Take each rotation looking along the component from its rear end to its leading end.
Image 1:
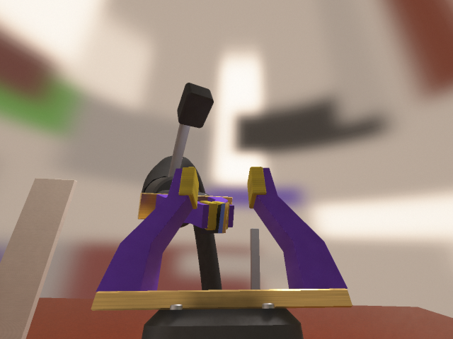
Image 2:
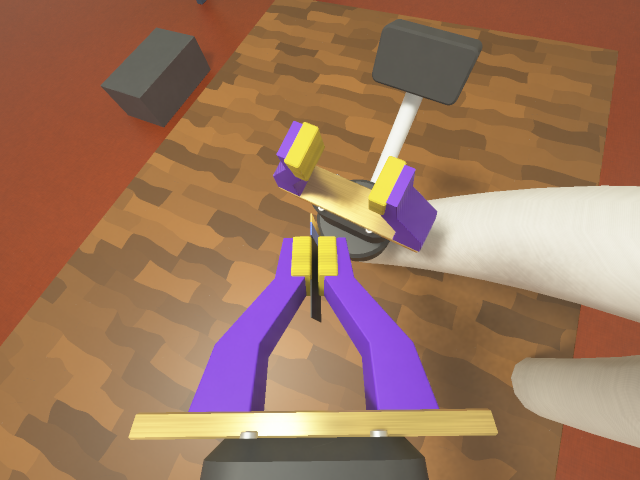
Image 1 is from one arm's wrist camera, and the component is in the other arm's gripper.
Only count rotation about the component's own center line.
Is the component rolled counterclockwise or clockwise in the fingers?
Counterclockwise
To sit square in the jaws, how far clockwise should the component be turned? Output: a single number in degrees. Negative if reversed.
11
